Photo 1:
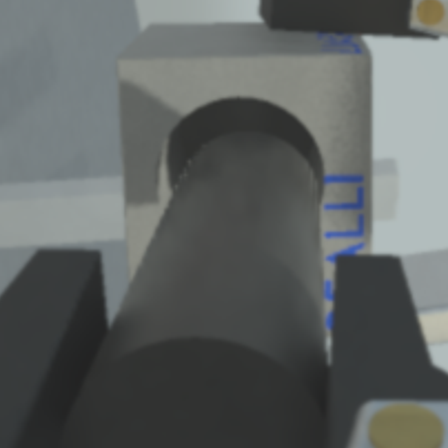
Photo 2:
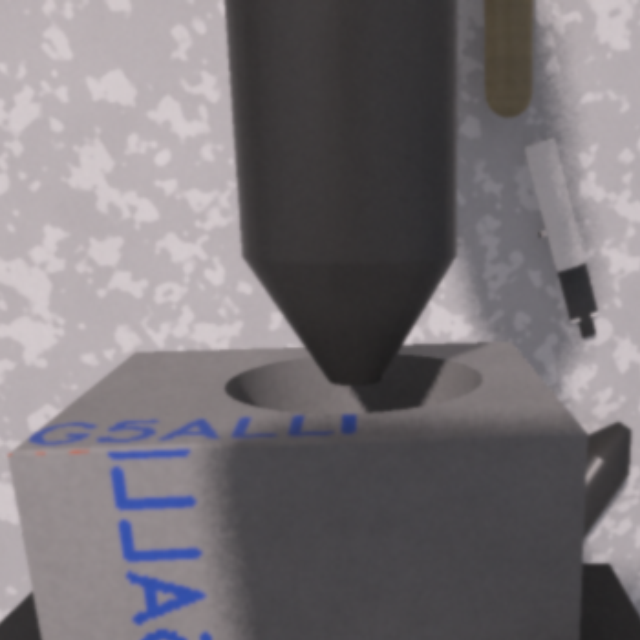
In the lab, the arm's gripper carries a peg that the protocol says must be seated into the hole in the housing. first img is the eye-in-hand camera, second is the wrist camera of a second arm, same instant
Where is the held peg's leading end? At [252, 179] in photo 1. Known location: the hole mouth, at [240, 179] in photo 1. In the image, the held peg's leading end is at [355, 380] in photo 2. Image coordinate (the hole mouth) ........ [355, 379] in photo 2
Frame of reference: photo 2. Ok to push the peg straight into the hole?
Yes. It's lined up and straight, so guide it straight in.
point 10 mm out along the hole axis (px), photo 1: [238, 199]
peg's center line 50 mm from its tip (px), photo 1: [227, 308]
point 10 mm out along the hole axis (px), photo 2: [350, 274]
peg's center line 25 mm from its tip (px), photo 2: [345, 94]
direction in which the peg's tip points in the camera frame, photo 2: [0.00, 0.95, 0.30]
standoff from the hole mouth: 0.000 m
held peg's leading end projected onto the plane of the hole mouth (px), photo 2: [355, 383]
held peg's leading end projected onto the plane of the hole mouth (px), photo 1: [252, 179]
